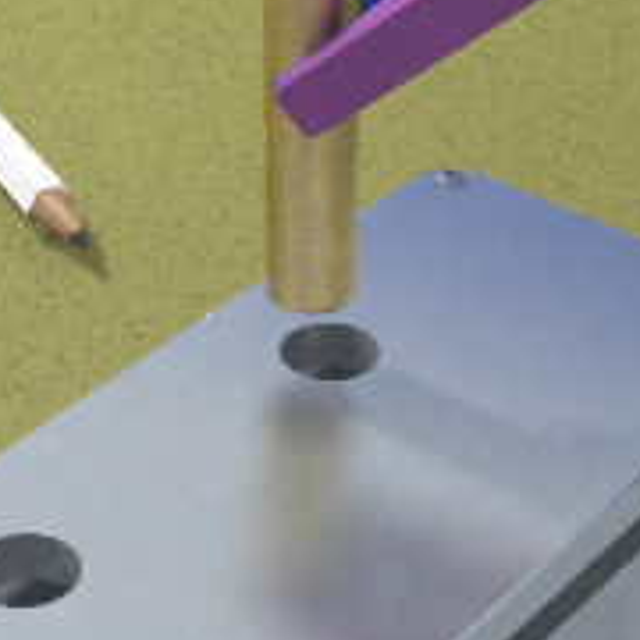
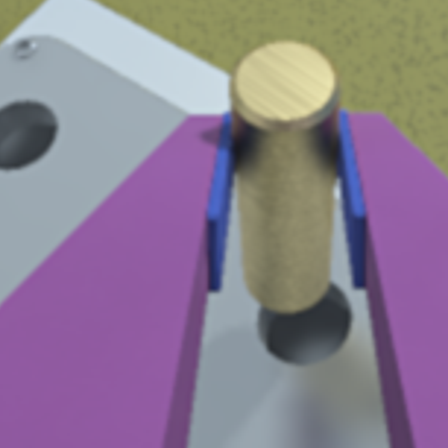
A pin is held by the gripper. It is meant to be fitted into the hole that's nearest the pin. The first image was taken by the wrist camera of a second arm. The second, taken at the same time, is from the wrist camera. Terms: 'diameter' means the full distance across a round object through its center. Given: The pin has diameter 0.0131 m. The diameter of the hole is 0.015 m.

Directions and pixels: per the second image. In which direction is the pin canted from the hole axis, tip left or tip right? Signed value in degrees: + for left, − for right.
9.0

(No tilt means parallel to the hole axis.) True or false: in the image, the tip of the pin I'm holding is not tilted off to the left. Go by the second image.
False

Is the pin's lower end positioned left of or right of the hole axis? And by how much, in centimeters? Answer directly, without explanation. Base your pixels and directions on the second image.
0.0 cm

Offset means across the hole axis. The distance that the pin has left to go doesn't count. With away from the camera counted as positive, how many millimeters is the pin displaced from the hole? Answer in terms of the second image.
3 mm
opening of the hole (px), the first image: [329, 351]
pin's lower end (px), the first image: [311, 297]
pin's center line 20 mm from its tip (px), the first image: [311, 166]
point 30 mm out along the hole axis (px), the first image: [336, 172]
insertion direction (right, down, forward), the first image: [-0.03, 0.76, 0.65]
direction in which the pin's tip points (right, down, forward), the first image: [0.00, 0.85, 0.52]
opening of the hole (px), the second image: [304, 319]
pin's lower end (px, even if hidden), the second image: [286, 274]
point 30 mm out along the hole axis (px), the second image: [271, 228]
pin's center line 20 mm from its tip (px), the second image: [286, 205]
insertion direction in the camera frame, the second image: [0.13, 0.56, 0.82]
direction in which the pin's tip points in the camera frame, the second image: [-0.02, 0.59, 0.81]
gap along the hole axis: 1.0 cm
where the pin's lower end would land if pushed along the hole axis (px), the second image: [297, 302]
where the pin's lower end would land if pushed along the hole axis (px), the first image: [309, 355]

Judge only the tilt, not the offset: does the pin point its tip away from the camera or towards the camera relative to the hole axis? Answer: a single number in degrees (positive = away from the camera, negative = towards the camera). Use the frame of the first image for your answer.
-8.8

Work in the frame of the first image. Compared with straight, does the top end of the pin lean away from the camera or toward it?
away

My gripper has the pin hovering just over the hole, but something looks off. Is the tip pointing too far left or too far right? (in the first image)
Too far right.

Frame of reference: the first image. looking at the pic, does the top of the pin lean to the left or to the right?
left
